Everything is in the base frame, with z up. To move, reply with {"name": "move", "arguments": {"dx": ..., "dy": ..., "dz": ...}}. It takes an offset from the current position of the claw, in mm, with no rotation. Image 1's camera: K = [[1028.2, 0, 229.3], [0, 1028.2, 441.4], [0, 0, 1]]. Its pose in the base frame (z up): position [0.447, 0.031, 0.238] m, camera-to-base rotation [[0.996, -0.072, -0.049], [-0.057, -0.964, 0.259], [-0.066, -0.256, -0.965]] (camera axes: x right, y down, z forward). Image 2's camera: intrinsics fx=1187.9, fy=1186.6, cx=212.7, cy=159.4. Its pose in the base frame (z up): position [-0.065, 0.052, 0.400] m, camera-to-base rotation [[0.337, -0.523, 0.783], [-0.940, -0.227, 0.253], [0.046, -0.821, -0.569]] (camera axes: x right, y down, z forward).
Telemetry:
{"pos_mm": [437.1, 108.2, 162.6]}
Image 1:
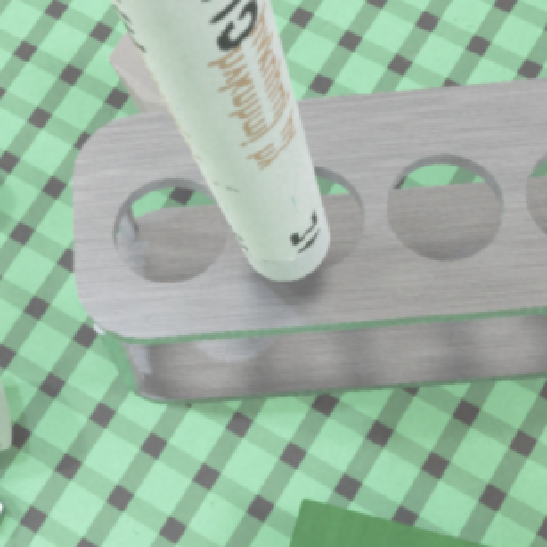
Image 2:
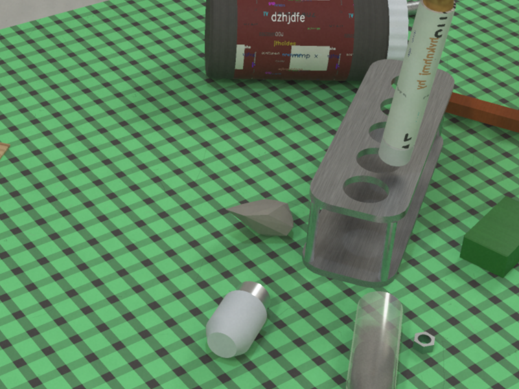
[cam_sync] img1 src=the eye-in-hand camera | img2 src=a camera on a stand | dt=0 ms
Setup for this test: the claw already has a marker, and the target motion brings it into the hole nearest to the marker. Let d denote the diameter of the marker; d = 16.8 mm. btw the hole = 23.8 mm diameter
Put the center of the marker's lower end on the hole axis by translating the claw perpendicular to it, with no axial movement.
{"name": "move", "arguments": {"dx": 4.6, "dy": 8.3, "dz": 0.0}}
